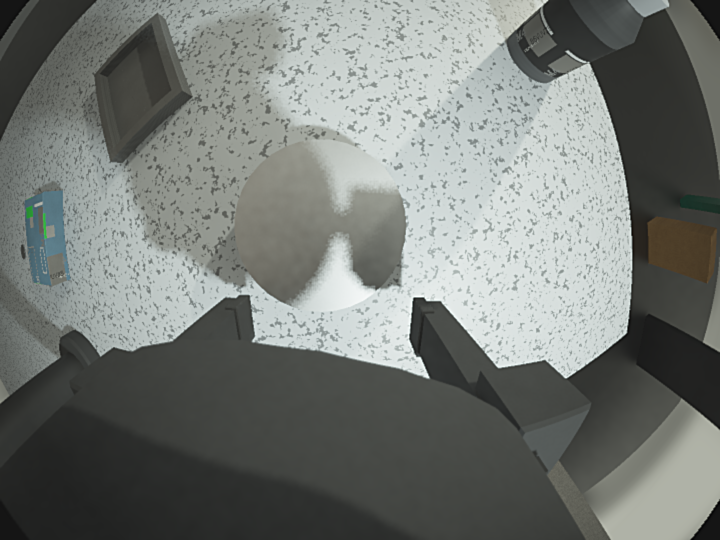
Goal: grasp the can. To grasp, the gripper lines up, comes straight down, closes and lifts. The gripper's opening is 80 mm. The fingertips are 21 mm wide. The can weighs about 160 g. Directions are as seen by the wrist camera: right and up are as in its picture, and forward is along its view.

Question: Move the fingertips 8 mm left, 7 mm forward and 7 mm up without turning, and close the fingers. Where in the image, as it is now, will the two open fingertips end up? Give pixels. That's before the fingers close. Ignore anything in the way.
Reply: (243, 301) and (392, 304)

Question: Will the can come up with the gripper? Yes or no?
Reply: No
